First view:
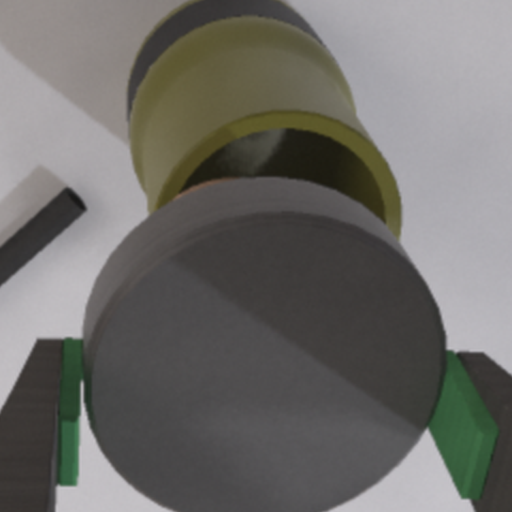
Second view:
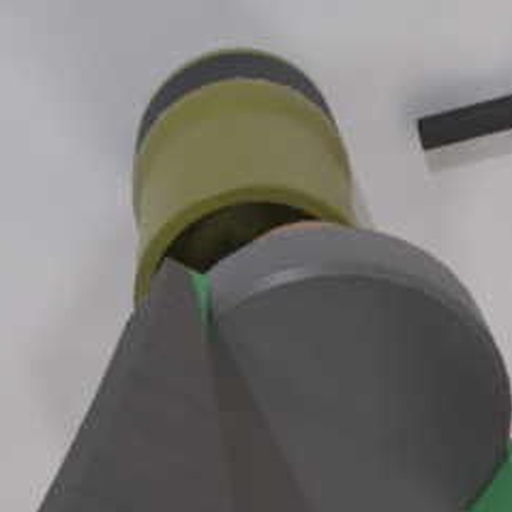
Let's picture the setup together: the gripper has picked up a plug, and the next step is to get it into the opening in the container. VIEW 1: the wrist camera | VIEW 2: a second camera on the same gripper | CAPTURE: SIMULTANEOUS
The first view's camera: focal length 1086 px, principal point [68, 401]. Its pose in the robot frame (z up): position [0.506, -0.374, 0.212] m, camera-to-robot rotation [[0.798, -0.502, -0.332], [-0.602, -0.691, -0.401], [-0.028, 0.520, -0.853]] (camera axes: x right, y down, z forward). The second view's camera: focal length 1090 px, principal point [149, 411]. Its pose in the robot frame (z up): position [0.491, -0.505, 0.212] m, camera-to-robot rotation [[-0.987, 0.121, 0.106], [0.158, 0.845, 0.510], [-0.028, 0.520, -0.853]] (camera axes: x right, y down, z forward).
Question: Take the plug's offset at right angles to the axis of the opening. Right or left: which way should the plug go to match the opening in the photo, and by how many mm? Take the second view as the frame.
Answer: Left, 7.5 mm

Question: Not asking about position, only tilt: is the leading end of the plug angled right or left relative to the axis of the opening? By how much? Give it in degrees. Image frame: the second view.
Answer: right, 1°
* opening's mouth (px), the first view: [275, 234]
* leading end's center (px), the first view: [227, 264]
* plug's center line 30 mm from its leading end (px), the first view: [259, 369]
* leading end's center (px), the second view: [308, 305]
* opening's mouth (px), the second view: [254, 301]
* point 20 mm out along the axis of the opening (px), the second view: [262, 368]
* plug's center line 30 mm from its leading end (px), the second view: [327, 414]
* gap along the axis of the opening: 1.8 mm
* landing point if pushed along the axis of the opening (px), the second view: [307, 299]
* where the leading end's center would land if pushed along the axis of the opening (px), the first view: [226, 259]

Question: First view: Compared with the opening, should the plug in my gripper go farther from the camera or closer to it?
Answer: It should go closer to the camera.
